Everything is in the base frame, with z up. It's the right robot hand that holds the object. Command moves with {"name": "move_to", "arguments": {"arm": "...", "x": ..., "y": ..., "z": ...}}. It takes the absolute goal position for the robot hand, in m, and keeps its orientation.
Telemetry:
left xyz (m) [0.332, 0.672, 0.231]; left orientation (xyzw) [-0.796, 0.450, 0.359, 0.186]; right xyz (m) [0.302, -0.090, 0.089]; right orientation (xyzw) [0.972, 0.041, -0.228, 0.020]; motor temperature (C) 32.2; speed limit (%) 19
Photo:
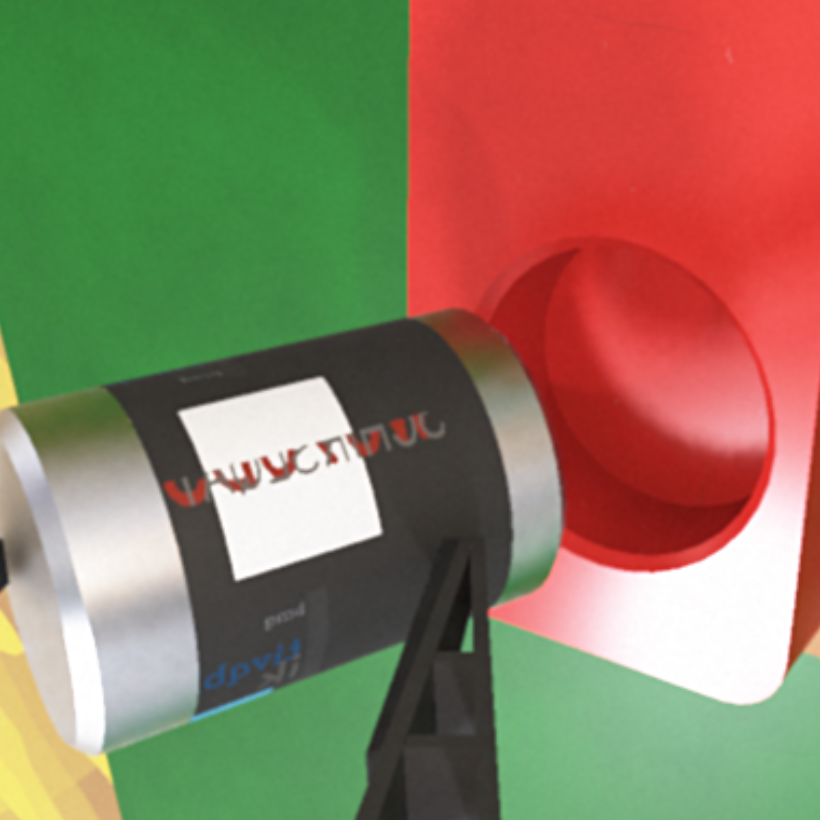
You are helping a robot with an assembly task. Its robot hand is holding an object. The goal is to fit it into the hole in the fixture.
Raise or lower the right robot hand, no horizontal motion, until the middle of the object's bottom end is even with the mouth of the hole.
{"name": "move_to", "arguments": {"arm": "right", "x": 0.302, "y": -0.090, "z": 0.072}}
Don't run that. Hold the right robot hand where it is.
{"name": "move_to", "arguments": {"arm": "right", "x": 0.302, "y": -0.090, "z": 0.089}}
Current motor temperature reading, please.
32.2 C
